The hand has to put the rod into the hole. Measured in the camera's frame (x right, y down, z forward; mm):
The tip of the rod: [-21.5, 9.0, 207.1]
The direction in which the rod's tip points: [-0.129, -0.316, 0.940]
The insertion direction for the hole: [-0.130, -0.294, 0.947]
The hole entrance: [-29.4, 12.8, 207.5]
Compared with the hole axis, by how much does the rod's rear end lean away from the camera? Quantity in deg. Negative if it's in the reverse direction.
+1
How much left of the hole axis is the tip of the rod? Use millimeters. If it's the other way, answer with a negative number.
-8
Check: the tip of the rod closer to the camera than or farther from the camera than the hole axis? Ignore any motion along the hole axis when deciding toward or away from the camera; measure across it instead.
closer
